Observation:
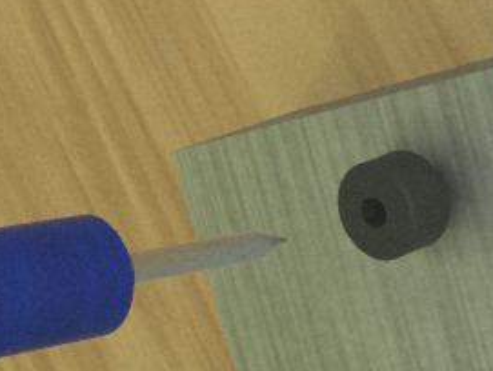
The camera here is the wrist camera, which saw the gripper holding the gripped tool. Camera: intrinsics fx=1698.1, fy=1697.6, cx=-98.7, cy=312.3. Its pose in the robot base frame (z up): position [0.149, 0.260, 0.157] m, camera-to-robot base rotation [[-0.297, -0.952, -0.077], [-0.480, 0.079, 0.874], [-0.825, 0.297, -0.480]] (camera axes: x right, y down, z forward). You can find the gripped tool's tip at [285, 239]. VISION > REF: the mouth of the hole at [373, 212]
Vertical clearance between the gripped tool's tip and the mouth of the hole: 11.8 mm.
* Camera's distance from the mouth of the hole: 18.5 cm
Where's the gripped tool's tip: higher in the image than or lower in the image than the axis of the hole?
Higher
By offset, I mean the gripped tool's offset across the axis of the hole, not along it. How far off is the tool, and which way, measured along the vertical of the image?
1 mm toward the top
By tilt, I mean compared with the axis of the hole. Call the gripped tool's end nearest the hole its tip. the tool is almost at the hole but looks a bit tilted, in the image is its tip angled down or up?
its tip is angled down.
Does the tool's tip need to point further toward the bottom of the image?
No
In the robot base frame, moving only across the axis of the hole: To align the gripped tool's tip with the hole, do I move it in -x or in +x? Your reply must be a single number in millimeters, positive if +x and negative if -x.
-1
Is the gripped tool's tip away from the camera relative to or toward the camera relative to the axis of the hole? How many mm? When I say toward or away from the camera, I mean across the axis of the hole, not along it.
Away, 1 mm
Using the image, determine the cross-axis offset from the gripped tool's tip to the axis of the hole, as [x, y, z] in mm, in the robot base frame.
[-0.6, -1.0, 0.0]
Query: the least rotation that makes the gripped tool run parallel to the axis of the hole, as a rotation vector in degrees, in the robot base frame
[-5, -8, 0]
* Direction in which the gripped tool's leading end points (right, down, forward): [0.81, -0.15, 0.56]
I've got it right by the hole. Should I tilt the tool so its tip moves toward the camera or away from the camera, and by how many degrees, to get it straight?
Tip toward the camera, 6.2°
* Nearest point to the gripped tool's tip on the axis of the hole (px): [292, 244]
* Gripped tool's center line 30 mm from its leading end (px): [61, 280]
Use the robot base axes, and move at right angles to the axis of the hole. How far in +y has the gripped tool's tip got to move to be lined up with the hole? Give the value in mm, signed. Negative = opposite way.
-1
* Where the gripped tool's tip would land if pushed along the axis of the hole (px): [365, 208]
